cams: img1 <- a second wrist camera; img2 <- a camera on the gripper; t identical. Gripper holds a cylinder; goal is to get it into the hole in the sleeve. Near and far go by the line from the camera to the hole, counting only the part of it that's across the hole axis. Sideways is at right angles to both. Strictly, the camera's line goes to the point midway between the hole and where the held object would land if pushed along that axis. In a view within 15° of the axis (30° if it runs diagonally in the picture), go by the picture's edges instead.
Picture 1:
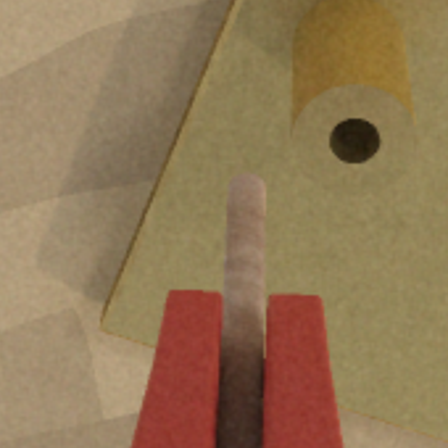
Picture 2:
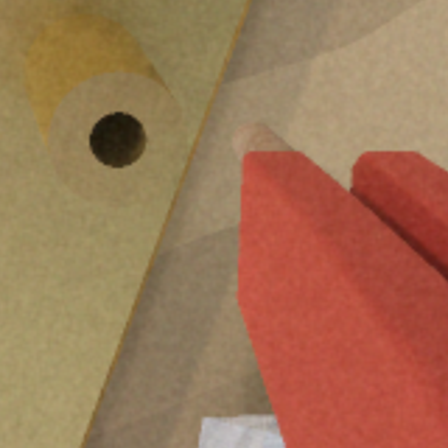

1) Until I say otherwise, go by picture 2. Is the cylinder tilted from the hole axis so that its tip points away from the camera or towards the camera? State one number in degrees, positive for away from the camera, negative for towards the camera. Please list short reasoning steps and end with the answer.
If it were straight, the cylinder would be seen about 21° from end-on
It's seen about 16° from end-on
Its rear end leans 21 - 16 = 5° towards the camera, so its tip points away from the camera
Final answer: 5
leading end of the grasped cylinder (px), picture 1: (246, 187)
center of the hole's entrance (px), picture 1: (354, 141)
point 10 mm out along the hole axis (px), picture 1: (357, 181)
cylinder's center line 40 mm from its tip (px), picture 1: (239, 423)
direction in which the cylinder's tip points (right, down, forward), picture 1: [-0.04, -0.55, 0.83]
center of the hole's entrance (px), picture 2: (118, 140)
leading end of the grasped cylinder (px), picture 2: (253, 142)
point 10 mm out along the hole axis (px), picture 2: (132, 169)
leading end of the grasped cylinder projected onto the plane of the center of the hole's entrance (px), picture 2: (236, 119)
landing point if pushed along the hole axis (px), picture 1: (248, 153)
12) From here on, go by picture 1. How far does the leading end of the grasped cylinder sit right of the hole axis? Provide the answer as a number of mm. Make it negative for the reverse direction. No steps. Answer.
-12.6
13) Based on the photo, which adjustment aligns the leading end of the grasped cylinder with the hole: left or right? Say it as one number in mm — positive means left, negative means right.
-12.6
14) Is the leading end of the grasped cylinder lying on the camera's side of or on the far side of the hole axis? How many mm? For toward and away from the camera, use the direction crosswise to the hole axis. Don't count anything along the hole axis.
far side, 1.5 mm
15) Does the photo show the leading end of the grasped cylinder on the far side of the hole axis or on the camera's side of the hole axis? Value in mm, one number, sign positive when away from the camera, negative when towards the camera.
1.5
